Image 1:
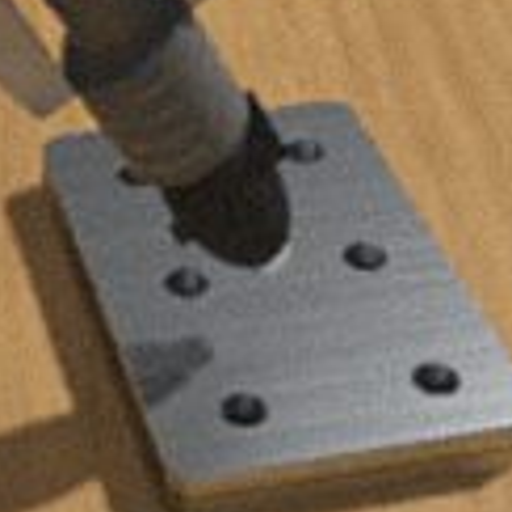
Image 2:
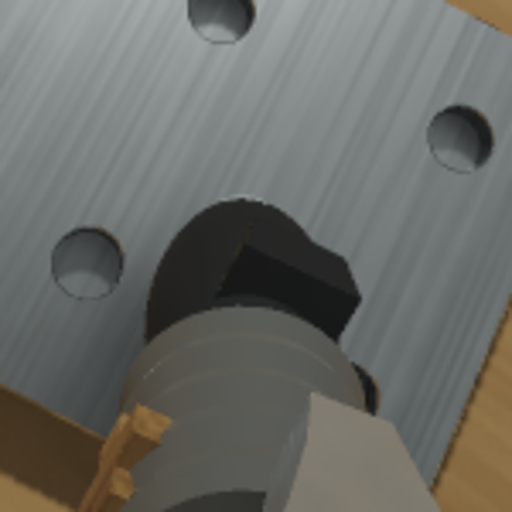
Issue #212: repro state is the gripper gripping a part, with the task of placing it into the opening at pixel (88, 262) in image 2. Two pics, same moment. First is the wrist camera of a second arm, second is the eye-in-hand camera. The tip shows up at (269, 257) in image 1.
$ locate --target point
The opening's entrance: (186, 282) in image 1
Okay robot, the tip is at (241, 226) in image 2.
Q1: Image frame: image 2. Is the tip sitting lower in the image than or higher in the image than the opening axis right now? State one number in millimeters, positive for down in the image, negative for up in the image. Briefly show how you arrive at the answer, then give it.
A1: Tip at (241, 226), opening at (88, 262)
Gap along the axis ≈ 14.5 mm
Pushed straight in, it lands at (222, 238)
Its miss has a component of 26.1 px up in the image
Scale that way ≈ 8.33 px/mm
Offset = 26.1 / 8.33 = 3.1 mm
Answer: -3.1
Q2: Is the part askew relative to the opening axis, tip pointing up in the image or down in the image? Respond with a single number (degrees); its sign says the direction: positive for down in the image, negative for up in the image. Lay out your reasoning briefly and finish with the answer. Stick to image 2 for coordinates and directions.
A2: Tip at (241, 226)
30 mm back along its center line: (242, 367)
If it were straight, that would be at (294, 191)
The difference has a component of 173.4 px down in the image
At about 11.13 px/mm, that's 173.4 / 11.13 = 15.6 mm
Its top leans asin(15.6 / 30) = 31° that way, so its tip points up in the image
Answer: -31
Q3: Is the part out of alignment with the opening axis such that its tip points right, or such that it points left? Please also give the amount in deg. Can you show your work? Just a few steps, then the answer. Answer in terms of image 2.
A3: Tip at (241, 226)
30 mm back along its center line: (242, 367)
If it were straight, that would be at (294, 191)
The difference has a component of 44.4 px left
At about 10.75 px/mm, that's 44.4 / 10.75 = 4.1 mm
Its top leans asin(4.1 / 30) = 8° that way, so its tip points right
Answer: right, 8 degrees
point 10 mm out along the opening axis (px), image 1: (190, 239)
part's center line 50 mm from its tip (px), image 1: (152, 81)
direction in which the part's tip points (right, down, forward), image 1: [0.49, 0.38, 0.79]
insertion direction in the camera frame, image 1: [0.00, 0.65, 0.76]
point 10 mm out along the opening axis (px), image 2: (93, 255)
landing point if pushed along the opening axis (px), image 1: (258, 319)
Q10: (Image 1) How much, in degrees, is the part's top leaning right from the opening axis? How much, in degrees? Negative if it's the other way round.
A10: -26
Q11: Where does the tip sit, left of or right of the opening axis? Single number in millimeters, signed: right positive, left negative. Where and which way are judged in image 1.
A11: 14.4
